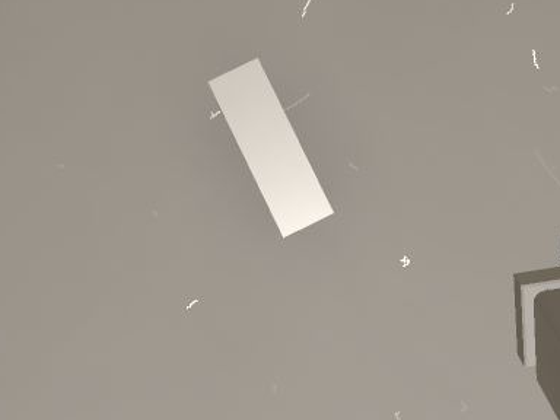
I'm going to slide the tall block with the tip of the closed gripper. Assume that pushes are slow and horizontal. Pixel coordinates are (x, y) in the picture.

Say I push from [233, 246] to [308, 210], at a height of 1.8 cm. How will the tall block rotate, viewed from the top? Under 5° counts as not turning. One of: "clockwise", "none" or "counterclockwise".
counterclockwise
